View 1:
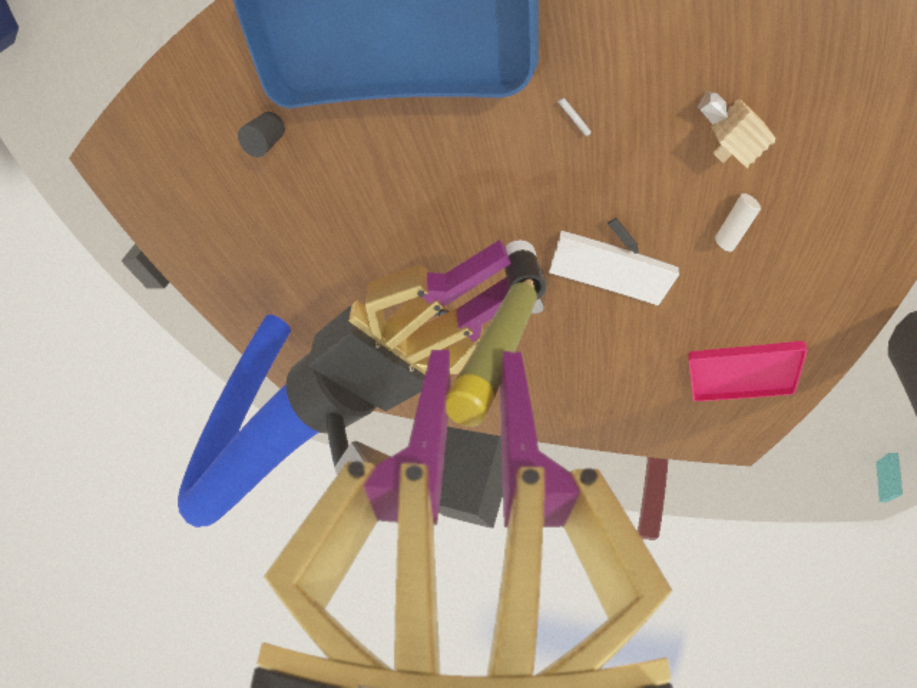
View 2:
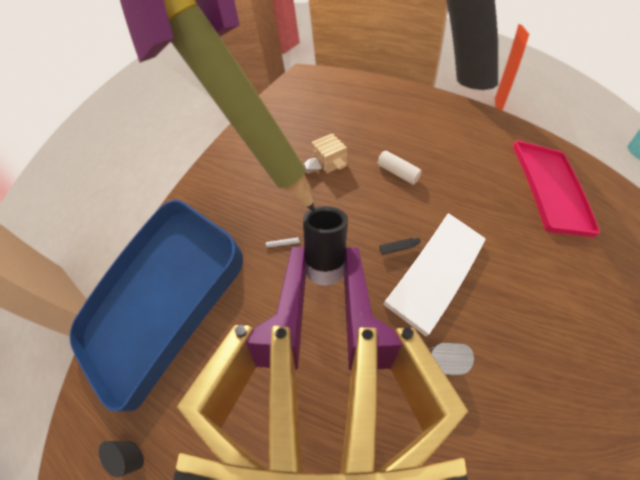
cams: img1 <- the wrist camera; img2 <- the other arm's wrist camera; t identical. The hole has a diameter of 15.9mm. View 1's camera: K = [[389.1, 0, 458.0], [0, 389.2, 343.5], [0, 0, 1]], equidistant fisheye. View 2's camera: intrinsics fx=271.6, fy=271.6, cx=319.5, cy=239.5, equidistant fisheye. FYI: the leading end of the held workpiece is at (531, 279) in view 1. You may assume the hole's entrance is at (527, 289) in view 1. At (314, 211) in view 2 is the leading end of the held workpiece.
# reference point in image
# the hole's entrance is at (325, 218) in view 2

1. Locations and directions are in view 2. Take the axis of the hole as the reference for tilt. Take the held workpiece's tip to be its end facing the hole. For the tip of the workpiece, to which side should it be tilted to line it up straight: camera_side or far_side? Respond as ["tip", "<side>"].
["tip", "camera_side"]
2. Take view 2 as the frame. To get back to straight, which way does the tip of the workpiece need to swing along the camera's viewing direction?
Toward the camera
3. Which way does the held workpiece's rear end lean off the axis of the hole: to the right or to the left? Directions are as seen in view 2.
Left
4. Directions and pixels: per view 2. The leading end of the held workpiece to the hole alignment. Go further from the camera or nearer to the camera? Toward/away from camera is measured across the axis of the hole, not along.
Nearer
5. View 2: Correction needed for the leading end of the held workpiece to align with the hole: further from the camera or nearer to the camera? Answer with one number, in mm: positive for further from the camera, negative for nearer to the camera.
-5.6
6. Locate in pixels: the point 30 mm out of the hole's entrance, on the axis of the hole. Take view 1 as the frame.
(536, 326)
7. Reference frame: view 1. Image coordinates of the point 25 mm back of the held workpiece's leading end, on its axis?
(522, 297)
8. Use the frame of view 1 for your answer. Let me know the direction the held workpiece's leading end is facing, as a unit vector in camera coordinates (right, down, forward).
[0.34, -0.51, 0.79]
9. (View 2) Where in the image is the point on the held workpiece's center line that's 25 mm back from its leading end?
(288, 172)
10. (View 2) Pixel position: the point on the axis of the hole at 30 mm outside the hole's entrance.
(325, 159)
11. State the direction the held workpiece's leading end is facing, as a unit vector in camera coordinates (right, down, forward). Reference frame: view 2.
[0.43, 0.60, 0.68]
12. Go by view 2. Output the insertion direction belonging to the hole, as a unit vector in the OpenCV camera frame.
[0.00, 0.76, 0.64]
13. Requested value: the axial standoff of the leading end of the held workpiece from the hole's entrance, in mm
0.4
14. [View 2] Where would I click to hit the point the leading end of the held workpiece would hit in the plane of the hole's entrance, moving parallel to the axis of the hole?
(314, 211)
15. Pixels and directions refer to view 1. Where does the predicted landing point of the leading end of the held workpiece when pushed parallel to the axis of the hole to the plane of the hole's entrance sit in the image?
(530, 279)
